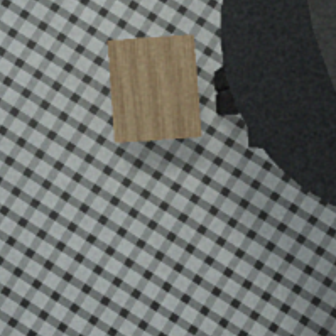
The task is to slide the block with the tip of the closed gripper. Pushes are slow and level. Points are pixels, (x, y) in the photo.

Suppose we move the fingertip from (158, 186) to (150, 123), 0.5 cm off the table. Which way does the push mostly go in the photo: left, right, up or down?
up

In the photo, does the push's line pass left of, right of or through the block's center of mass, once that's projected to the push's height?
Through it

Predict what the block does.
It slides along with almost no turn.
